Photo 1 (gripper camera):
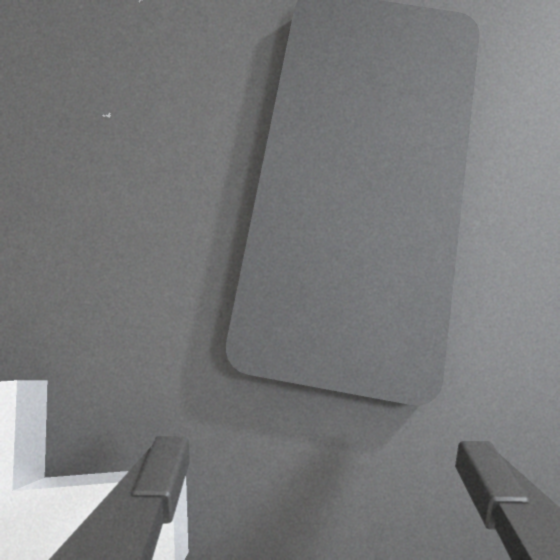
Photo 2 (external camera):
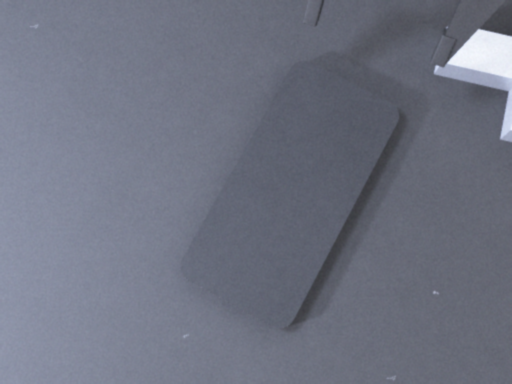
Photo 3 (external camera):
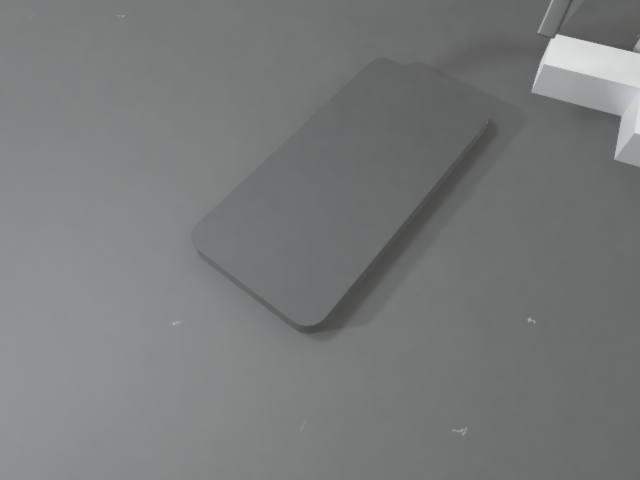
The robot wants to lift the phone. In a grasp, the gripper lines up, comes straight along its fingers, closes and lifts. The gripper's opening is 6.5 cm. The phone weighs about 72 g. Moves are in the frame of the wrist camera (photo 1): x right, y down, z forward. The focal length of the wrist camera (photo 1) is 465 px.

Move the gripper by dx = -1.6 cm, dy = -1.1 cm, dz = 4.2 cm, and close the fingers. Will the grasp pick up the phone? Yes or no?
No

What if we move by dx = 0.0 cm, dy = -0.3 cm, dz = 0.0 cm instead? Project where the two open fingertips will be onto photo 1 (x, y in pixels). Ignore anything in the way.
(189, 439) and (455, 443)

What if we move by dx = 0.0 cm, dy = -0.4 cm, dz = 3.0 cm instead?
(208, 402) and (419, 406)
